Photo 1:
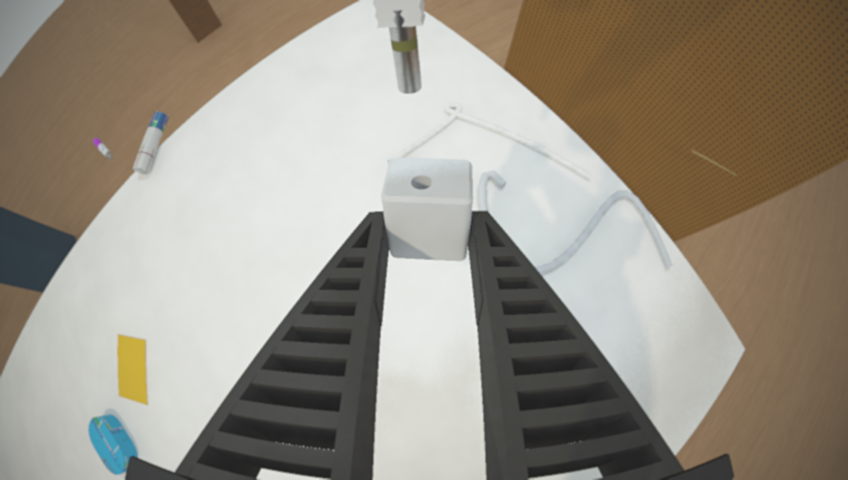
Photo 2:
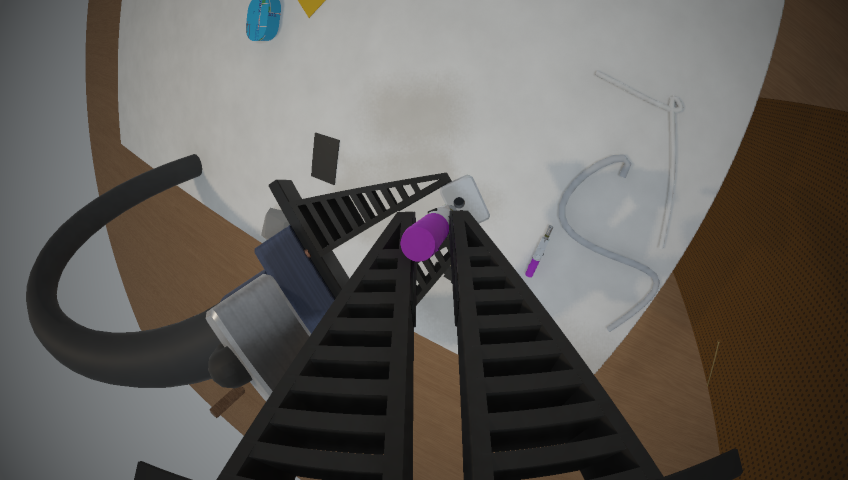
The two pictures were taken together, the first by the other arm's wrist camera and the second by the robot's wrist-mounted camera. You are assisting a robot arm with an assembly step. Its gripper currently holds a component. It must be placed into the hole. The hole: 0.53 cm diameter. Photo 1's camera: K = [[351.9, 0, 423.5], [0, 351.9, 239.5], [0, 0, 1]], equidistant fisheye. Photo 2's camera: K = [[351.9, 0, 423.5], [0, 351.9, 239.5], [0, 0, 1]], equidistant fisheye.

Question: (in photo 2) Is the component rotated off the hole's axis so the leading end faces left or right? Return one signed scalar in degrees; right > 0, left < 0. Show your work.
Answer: Leading end at [450, 211]
50 mm back along its center line: [425, 236]
If it were straight, that would be at [449, 235]
The difference has a component of 24.5 px left
At about 4.1 px/mm, that's 24.5 / 4.1 = 6.0 mm
Its tail end leans asin(6.0 / 50) = 7° that way, so its leading end points right
So: 7
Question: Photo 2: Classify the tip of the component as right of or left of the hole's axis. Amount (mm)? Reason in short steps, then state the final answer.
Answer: Leading end at [450, 211], hole at [459, 202]
Gap along the axis ≈ 27.9 mm
Pushed straight in, it lands at [451, 203]
Its miss has a component of 8.0 px left
Scale that way ≈ 2.17 px/mm
Offset = 8.0 / 2.17 = 3.7 mm
So: Left, 3.7 mm
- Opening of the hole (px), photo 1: [421, 182]
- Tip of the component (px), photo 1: [410, 87]
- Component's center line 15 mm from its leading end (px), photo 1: [401, 16]
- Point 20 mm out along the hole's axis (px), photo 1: [418, 113]
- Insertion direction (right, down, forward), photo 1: [0.02, 0.62, 0.78]
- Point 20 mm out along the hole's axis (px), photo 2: [460, 207]
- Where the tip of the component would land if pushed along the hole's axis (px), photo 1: [415, 191]
